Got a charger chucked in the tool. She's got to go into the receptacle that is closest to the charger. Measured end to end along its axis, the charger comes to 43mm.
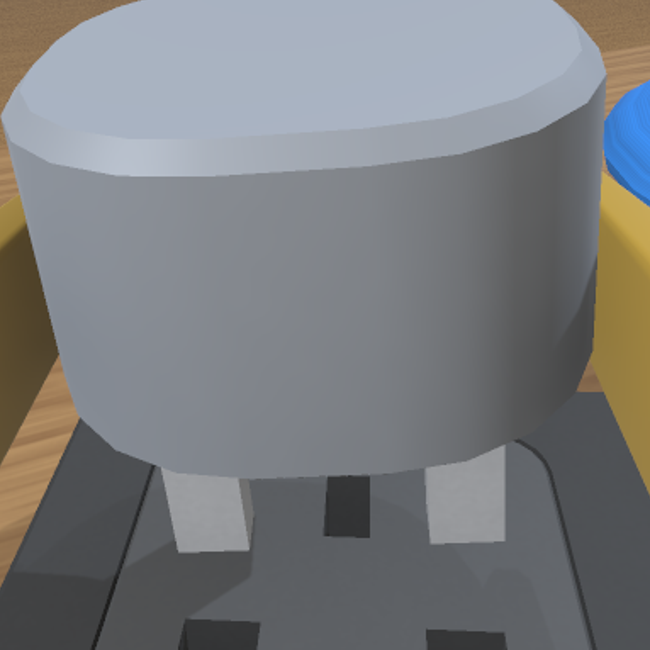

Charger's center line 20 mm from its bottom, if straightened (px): x=337, y=277
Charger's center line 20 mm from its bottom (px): x=323, y=283

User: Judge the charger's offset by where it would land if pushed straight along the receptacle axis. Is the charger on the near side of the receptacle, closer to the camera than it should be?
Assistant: No

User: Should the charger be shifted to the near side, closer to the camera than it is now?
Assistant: Yes
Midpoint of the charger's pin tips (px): x=340, y=454
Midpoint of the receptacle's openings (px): x=345, y=562

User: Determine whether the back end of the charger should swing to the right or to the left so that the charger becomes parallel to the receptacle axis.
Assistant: Right

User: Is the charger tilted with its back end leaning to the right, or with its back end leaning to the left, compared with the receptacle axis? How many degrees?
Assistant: Left, 4 degrees
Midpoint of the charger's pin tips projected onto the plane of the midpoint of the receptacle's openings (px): x=341, y=529

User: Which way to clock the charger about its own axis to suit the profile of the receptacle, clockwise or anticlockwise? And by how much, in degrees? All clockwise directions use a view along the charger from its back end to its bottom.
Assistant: Clockwise, 2 degrees

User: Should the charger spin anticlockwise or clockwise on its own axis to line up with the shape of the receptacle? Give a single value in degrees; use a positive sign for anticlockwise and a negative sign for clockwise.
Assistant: -2

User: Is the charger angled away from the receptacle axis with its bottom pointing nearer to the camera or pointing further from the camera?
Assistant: Further

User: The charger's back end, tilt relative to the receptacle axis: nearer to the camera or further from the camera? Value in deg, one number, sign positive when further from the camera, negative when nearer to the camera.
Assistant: -2
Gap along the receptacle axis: 9.6 mm
